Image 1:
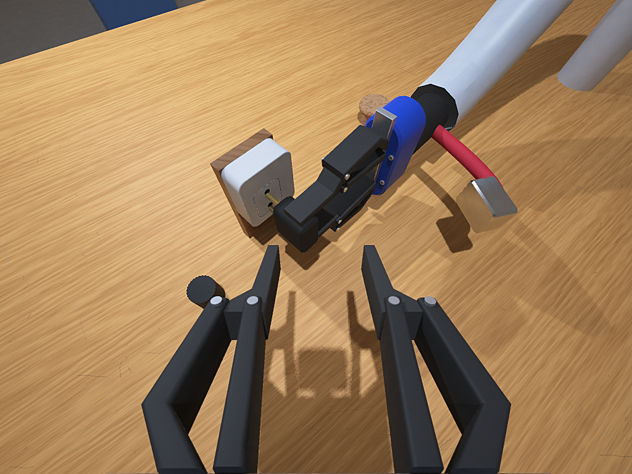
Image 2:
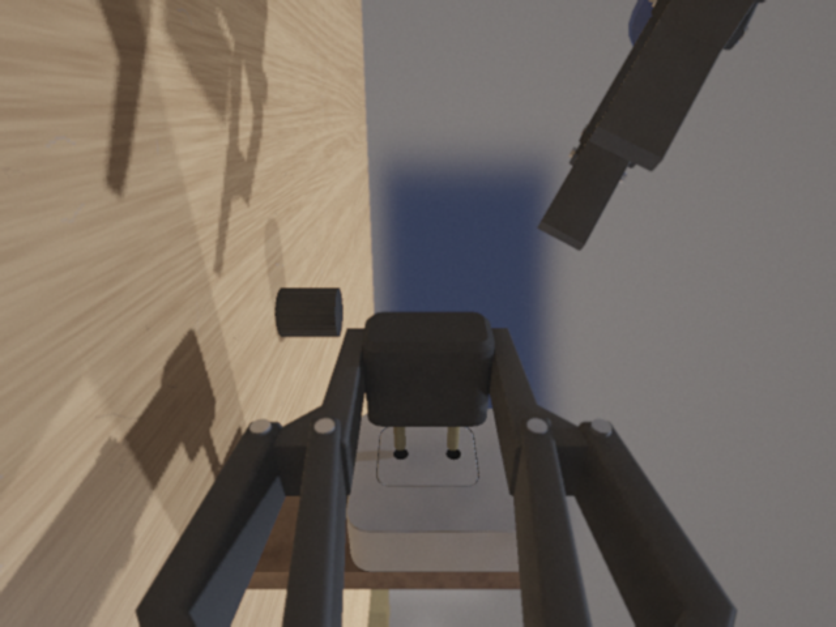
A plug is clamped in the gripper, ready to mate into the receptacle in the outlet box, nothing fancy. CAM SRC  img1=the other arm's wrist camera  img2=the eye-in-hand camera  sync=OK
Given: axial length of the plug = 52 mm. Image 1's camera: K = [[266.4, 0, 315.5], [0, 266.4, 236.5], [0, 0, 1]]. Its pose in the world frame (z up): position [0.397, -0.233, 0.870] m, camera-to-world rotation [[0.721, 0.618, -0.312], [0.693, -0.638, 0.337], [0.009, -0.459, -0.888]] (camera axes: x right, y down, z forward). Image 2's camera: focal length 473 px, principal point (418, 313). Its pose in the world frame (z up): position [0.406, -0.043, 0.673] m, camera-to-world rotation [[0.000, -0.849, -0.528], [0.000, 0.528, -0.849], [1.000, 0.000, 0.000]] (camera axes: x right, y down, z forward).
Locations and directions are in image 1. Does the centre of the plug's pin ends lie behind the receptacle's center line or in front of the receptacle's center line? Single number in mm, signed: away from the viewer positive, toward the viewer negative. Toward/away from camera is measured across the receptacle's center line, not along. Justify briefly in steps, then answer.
Image 1: tip at (268, 201), receptacle at (268, 198)
Image 2: tip at (426, 446), receptacle at (427, 453)
Let g be the gap along the axis, d the offset away from image 1's camera, and s the offset downward in image 1
s ≈ 1.8 mm
In image 1 it looks 1.3 mm out along the axis: 0.86 g + 0.52 d = 1.3
In image 2 it looks -0.4 mm across the axis (right is positive): -0.93 d - 0.37 s = -0.4
Solving: g = 1.7 mm, d = -0.3 mm
Answer: -0.3
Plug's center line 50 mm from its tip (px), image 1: (309, 236)
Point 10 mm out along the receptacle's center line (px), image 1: (276, 205)
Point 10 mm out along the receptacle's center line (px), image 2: (427, 434)
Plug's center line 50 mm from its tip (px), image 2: (427, 332)
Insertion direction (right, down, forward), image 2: [0.00, 0.85, 0.53]
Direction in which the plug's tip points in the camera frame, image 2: [0.00, 0.85, 0.53]
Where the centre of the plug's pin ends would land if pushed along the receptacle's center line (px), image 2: (426, 449)
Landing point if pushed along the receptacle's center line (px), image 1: (267, 199)
